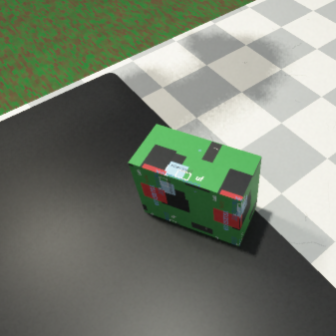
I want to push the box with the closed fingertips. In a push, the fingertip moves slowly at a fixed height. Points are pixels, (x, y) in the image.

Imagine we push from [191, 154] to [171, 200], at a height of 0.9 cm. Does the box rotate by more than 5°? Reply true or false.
true
